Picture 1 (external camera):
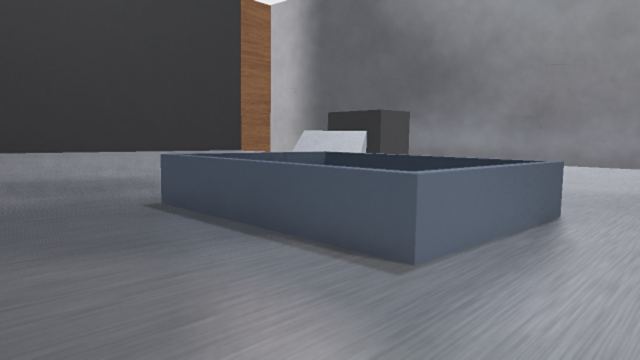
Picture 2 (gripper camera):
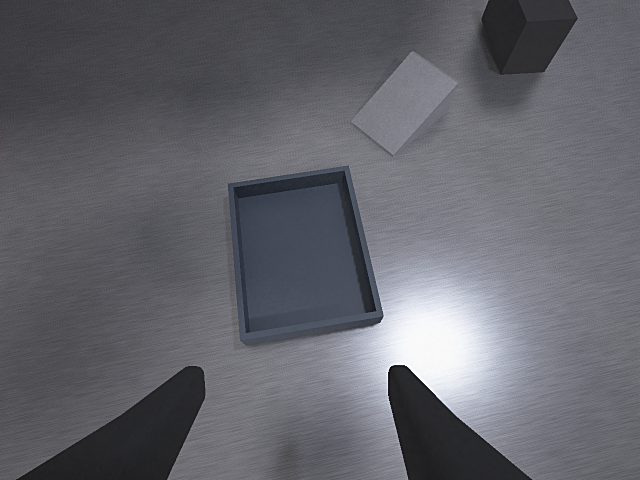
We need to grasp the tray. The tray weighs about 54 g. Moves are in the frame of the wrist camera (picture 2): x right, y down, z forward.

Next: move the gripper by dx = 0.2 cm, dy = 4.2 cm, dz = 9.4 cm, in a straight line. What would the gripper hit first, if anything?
Nothing

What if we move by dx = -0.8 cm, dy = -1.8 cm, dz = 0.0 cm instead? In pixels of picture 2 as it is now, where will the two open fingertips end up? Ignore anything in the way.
[181, 329] and [364, 328]

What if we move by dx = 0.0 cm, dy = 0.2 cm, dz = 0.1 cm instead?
[206, 388] and [387, 387]

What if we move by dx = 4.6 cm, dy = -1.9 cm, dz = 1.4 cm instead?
[339, 317] and [506, 316]

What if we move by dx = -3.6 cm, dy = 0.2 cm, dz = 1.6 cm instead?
[122, 373] and [284, 372]

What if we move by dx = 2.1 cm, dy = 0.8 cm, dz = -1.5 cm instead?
[262, 428] and [470, 427]

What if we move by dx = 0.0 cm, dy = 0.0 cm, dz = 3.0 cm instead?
[226, 356] and [375, 355]

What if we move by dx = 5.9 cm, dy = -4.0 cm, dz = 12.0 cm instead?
[351, 252] and [447, 251]
